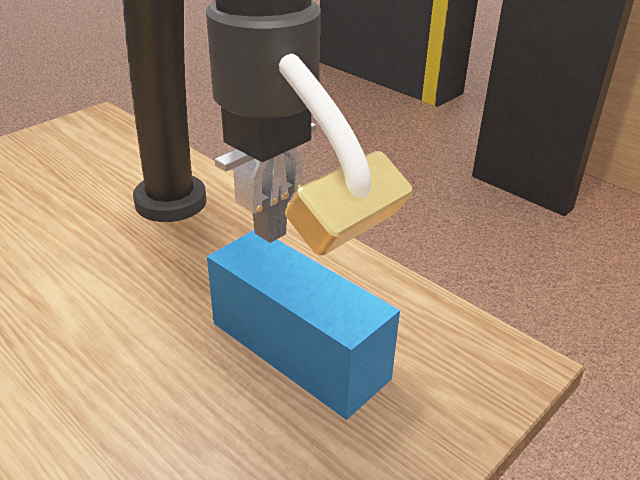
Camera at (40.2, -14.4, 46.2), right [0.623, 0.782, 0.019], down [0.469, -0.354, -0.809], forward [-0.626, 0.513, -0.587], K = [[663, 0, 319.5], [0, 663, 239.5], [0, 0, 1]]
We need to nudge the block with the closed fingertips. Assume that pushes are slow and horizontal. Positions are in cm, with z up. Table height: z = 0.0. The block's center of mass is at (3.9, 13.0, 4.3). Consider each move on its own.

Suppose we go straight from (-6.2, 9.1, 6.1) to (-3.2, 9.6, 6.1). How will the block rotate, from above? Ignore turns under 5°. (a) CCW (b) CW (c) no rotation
c

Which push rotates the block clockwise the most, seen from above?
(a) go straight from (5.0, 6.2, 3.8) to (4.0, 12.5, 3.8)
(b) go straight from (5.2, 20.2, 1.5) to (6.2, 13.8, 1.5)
(b)

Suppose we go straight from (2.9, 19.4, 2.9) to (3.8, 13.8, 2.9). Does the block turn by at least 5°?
No.

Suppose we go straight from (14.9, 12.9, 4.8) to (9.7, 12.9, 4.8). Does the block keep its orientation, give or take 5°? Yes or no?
Yes

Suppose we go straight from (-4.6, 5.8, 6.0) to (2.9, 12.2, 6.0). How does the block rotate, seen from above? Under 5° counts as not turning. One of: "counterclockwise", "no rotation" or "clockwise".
clockwise

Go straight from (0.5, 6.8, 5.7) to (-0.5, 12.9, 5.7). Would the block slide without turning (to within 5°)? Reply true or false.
false
